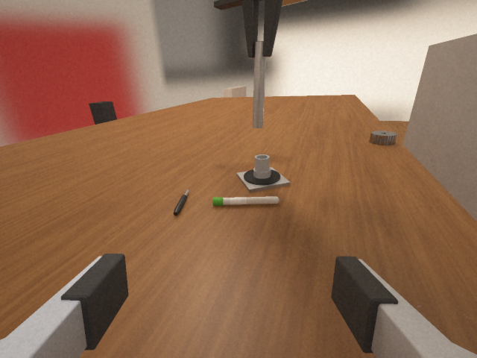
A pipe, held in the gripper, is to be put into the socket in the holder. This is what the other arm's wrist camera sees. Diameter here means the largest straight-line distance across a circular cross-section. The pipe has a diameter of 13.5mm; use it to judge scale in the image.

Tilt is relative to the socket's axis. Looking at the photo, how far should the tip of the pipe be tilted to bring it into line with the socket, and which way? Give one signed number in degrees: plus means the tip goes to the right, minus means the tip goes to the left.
3°
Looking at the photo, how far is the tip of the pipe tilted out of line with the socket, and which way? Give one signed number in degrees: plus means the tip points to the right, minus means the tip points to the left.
-3°
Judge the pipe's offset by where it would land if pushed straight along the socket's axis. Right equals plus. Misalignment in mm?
-5.8 mm
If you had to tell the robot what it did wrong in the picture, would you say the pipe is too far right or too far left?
I'd say it's too far left.
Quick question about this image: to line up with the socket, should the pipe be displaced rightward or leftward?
It should be displaced rightward.
